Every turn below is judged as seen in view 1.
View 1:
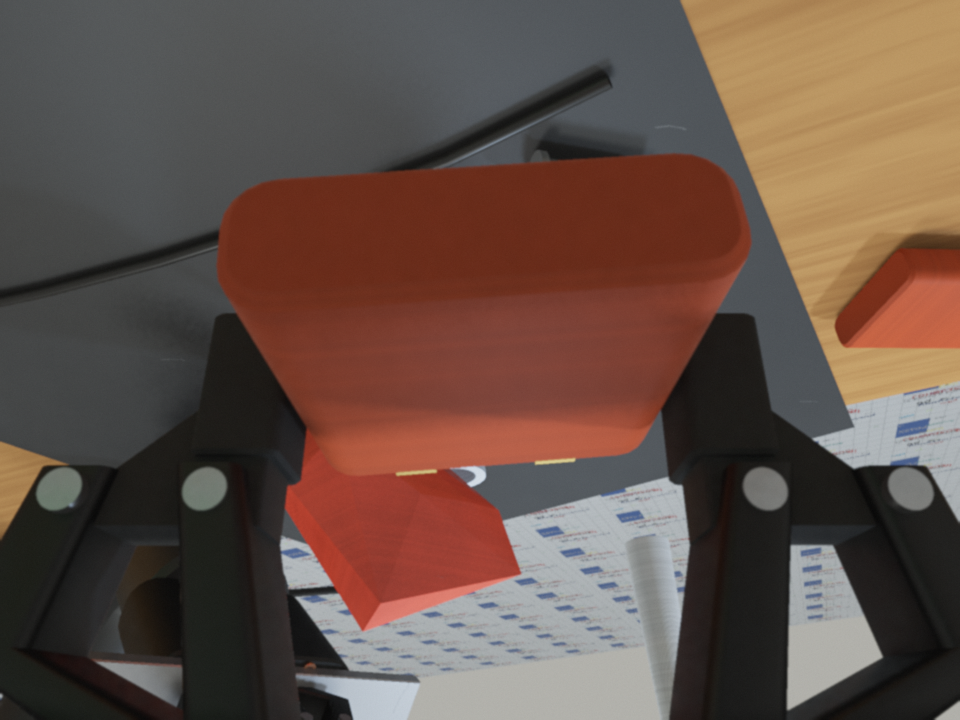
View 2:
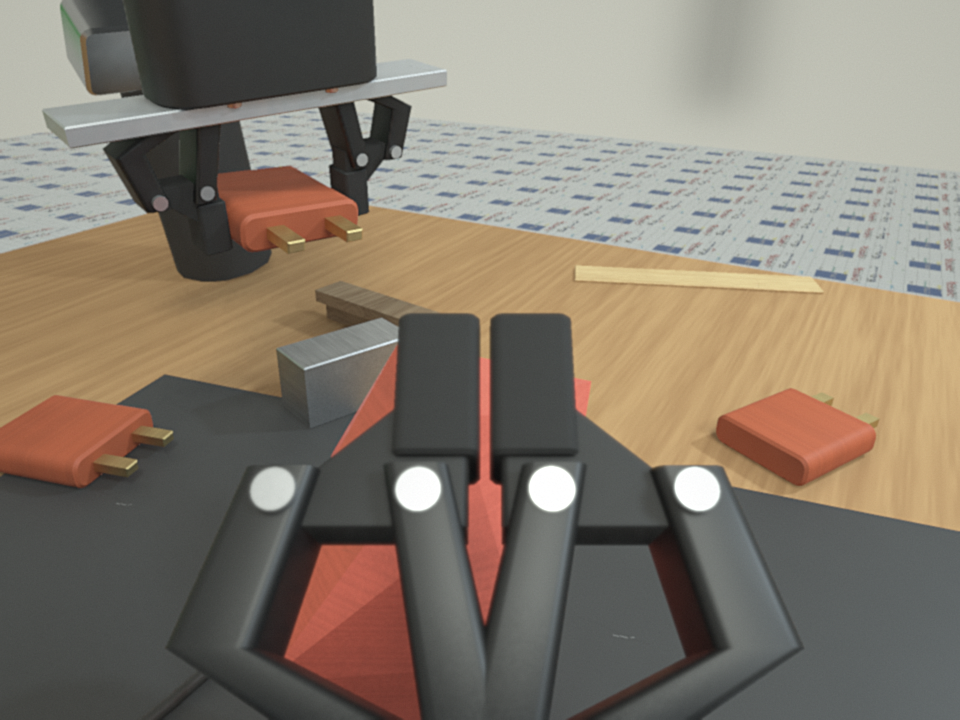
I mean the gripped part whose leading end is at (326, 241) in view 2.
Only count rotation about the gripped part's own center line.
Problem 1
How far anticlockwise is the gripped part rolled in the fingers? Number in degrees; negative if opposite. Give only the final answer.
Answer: 4.7
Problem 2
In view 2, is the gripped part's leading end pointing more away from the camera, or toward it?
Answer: toward
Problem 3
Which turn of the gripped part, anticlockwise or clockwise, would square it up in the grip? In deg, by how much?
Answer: 4.7 deg clockwise
